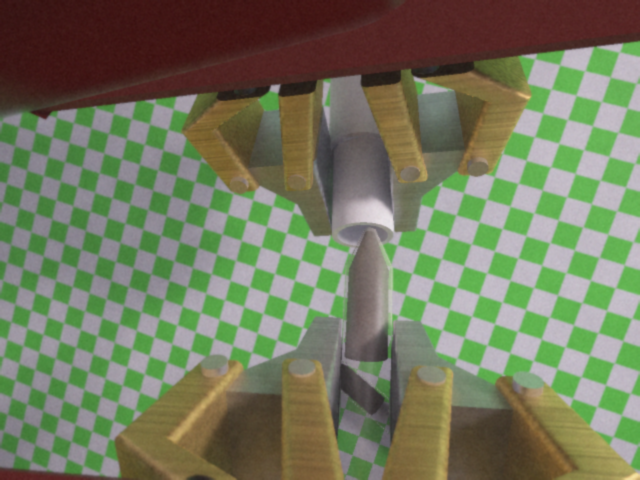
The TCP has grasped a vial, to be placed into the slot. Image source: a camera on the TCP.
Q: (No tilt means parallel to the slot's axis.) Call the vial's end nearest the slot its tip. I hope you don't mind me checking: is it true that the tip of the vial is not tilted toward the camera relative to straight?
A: Yes

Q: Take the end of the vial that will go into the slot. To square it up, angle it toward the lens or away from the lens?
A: Toward the lens

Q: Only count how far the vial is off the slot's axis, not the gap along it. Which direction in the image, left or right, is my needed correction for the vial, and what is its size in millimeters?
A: Left, 2 mm

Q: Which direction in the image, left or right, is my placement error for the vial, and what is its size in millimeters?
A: Right, 2 mm

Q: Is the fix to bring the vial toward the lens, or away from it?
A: Away from the lens, 9 mm.

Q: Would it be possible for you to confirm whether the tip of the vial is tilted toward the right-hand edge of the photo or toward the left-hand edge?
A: It is tilted toward the right-hand edge.

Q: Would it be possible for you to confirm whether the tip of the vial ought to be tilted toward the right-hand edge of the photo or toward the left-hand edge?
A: It ought to be tilted toward the left-hand edge.
